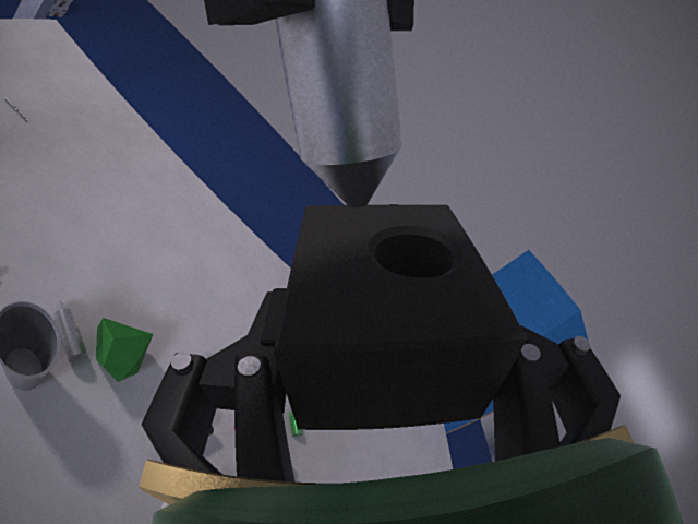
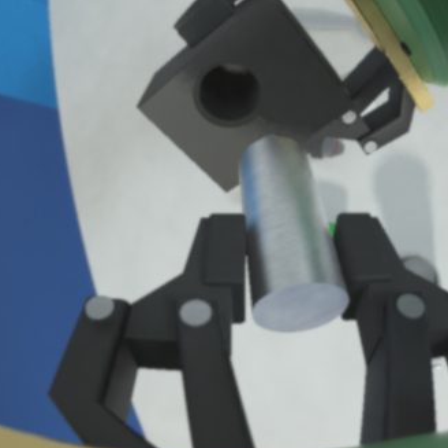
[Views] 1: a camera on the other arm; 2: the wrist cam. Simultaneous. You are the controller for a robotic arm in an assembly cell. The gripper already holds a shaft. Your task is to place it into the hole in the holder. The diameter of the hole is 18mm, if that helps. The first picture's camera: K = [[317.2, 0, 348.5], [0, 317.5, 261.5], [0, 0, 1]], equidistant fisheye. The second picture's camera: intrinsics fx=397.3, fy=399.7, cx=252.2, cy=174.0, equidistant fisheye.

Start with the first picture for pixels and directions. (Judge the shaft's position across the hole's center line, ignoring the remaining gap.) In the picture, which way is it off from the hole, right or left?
left
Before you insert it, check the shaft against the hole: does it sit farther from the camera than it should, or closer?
Closer
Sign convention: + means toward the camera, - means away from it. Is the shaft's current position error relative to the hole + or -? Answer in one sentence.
The error is +.
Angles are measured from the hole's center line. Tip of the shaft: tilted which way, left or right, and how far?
7° to the right
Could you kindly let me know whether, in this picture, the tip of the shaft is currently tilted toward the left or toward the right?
The tip is tilted toward the right.
